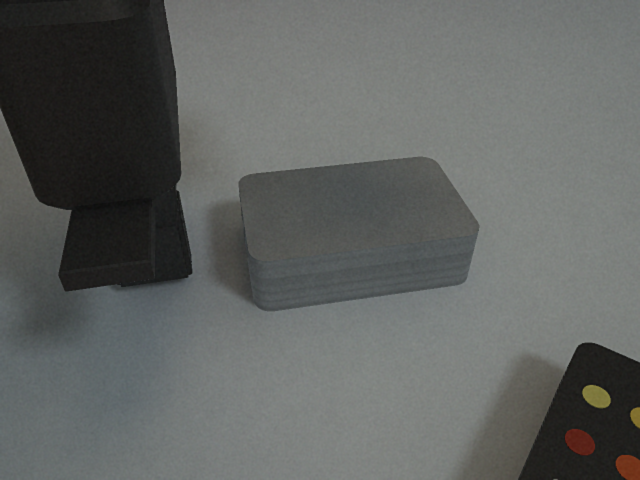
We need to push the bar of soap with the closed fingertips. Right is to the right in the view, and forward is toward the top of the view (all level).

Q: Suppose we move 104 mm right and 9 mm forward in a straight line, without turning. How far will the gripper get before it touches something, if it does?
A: About 21 mm
